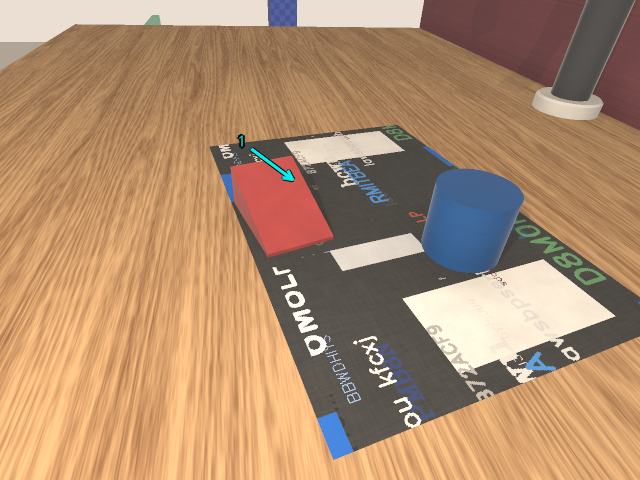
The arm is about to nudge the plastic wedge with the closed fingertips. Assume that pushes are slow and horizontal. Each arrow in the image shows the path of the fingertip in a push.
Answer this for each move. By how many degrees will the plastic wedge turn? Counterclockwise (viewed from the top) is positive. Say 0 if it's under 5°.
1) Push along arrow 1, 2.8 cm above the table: -43
